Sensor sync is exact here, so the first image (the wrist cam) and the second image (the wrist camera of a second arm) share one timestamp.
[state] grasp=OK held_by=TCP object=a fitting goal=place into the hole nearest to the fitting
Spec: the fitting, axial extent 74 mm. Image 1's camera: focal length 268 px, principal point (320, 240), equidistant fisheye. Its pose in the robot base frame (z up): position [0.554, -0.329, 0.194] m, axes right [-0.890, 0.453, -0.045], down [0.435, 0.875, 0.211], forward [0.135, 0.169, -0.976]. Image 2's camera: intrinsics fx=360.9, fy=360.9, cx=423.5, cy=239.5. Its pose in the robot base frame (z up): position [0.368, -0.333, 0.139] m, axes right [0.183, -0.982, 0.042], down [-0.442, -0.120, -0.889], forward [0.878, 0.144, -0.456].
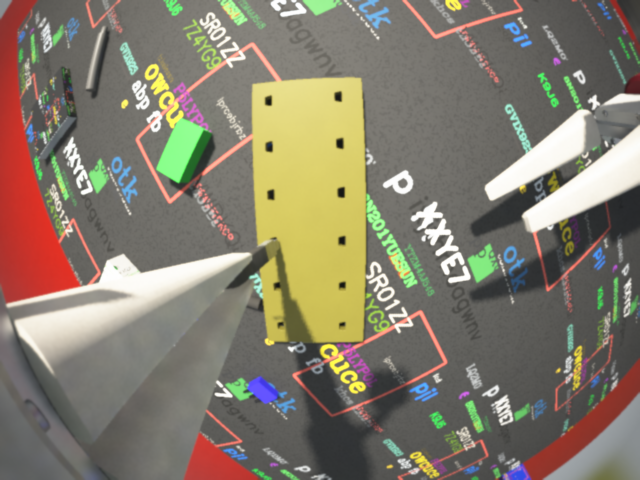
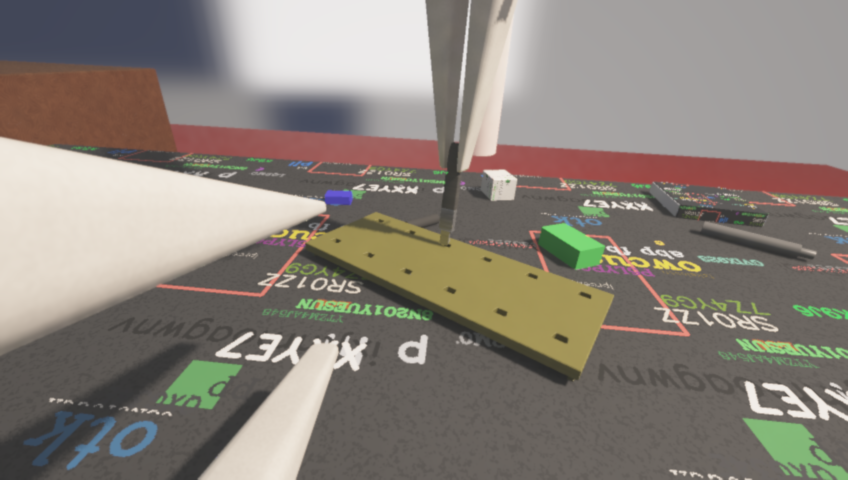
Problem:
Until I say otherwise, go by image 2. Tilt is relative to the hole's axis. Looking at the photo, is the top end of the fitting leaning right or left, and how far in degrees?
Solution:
Right, 3°
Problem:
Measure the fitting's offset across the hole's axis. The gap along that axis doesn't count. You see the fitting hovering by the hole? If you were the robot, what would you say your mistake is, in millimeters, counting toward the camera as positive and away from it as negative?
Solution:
+2.1 mm
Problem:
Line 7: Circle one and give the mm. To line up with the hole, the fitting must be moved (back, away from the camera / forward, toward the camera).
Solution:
Back, away from the camera, 2.1 mm
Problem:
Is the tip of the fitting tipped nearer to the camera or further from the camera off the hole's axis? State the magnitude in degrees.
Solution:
Nearer, 6 degrees
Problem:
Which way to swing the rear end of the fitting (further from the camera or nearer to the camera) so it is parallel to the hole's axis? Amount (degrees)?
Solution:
Nearer, 6 degrees
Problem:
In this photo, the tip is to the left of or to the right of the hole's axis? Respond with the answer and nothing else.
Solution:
Left
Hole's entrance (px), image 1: (273, 242)
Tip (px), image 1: (276, 243)
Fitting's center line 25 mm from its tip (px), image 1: (264, 252)
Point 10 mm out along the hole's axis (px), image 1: (270, 246)
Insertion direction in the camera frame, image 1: [0.04, -0.21, 0.98]
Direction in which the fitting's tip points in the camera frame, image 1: [0.16, -0.22, 0.96]
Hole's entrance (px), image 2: (446, 244)
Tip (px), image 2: (444, 244)
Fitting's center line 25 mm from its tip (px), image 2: (448, 212)
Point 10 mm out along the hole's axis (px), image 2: (447, 232)
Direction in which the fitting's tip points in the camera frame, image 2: [-0.10, 0.92, 0.37]
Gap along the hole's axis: 1.4 mm
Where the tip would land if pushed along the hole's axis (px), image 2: (444, 245)
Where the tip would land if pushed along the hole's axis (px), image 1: (277, 243)
